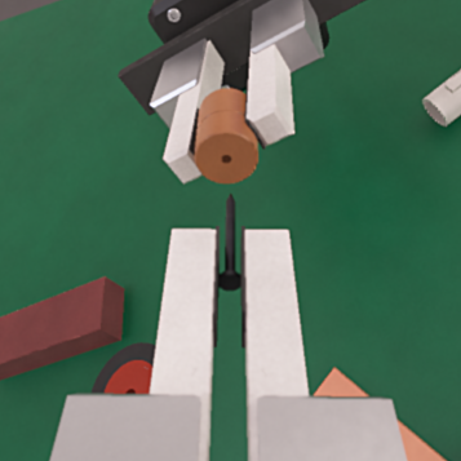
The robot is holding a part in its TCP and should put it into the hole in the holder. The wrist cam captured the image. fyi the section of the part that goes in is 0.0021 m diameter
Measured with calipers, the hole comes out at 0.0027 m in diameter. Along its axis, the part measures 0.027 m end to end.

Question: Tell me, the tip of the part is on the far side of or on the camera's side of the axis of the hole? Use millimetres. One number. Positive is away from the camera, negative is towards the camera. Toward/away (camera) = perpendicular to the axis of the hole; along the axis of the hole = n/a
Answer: -1.3
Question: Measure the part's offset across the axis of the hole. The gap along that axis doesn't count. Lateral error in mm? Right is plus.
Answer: 1.2 mm
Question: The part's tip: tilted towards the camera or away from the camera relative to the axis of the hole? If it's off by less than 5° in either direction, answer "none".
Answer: none
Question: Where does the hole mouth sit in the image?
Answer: (226, 159)
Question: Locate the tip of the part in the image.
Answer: (230, 193)
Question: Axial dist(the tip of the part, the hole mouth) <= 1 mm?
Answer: No
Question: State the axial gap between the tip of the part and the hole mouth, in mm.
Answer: 15.8 mm
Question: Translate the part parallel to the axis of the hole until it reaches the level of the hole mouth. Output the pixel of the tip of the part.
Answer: (231, 154)
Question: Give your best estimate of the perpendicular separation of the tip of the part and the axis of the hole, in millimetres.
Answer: 1.8 mm
